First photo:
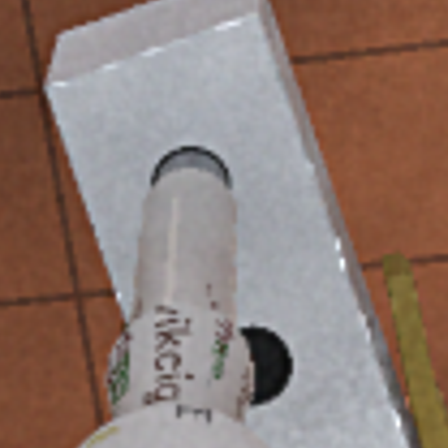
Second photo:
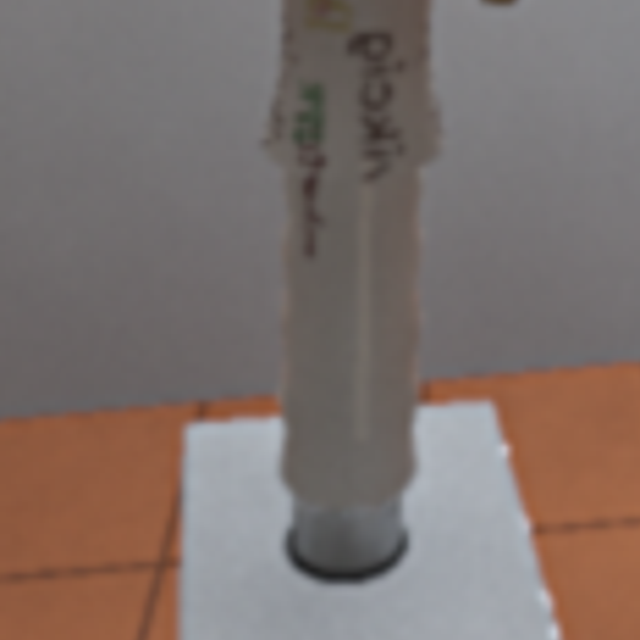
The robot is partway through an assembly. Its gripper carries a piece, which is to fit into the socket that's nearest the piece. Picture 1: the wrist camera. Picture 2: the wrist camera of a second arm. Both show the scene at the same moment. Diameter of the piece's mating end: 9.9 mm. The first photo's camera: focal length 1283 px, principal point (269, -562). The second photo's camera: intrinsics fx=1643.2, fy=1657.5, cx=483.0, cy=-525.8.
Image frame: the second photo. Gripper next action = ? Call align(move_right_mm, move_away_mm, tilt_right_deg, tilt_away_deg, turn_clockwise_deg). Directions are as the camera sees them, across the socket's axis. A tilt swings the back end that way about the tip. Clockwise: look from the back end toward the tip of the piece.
align(-0.1, -0.2, 0, 0, 0)
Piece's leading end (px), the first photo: (190, 185)
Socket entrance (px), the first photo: (190, 186)
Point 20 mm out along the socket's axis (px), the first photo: (185, 283)
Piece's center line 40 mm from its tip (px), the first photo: (178, 408)
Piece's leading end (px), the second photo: (347, 538)
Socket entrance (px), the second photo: (346, 541)
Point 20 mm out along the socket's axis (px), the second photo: (350, 317)
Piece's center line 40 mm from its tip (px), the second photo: (355, 89)
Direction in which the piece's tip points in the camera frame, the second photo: [-0.02, 1.00, 0.03]
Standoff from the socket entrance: 0.2 mm
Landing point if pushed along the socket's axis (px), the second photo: (347, 540)
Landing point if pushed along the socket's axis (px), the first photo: (190, 185)
